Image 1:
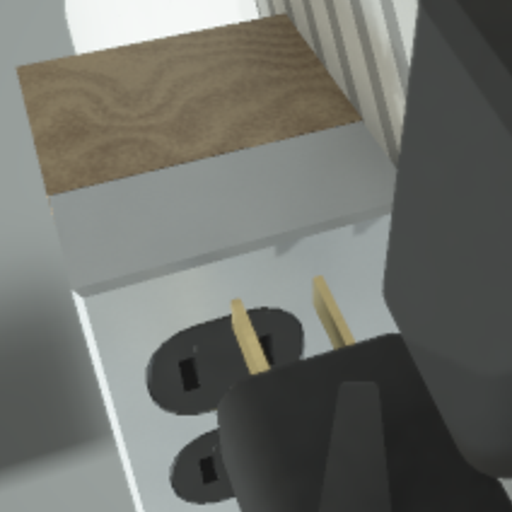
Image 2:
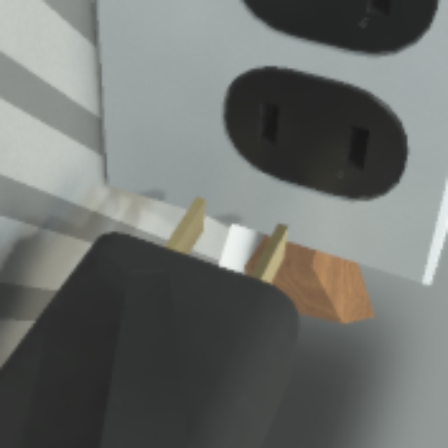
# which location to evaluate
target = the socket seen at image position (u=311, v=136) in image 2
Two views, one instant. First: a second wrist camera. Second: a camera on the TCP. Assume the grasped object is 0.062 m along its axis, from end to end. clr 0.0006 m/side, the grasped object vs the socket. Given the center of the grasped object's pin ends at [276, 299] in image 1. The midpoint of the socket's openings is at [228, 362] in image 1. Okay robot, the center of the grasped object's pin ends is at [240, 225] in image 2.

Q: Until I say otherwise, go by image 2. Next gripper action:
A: Tilt the grasped object's rear end 5° to the far side, pivoting on its tip. Shift the grasped object 0.0033 m right and 0.0176 m to the near side. Then slide it straight in.
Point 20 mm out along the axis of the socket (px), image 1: [265, 458]
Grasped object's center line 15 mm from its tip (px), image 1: [311, 376]
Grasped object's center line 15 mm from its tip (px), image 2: [202, 292]
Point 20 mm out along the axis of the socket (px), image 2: [263, 234]
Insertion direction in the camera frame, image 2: [0.40, -0.58, 0.71]
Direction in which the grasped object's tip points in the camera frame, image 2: [0.40, -0.50, 0.77]
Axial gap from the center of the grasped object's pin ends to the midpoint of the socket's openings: 0.0052 m
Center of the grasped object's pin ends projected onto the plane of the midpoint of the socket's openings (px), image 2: [252, 202]
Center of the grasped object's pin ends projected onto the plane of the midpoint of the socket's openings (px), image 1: [266, 277]
